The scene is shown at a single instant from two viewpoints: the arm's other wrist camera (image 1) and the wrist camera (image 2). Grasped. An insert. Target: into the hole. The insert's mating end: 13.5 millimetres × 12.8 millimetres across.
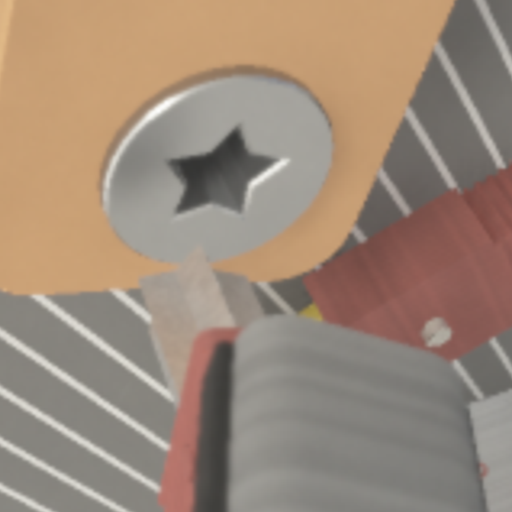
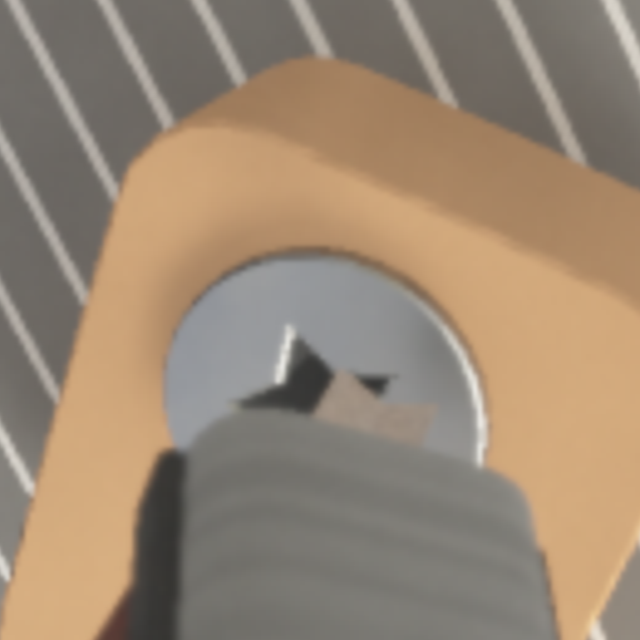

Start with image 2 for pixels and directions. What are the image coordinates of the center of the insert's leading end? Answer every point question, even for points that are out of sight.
[372, 441]
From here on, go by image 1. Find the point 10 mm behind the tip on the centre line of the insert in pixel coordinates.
[211, 345]
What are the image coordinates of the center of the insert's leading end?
[188, 289]
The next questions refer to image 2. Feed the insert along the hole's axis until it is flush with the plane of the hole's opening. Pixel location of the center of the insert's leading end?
[414, 385]
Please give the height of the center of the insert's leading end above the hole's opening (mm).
12.3 mm
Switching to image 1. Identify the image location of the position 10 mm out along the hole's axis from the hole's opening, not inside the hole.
[250, 231]
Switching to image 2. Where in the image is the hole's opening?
[317, 417]
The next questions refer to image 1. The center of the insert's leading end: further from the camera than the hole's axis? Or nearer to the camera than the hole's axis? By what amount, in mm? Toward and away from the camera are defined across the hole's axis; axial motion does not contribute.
further, 2.0 mm
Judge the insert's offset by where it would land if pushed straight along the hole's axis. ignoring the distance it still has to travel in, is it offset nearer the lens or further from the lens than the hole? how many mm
further from the lens, 2.0 mm
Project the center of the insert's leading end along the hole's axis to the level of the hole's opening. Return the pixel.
[158, 221]
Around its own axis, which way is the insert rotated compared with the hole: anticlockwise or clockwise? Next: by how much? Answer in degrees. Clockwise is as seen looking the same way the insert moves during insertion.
anticlockwise, 2.5 degrees
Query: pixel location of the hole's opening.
[222, 177]
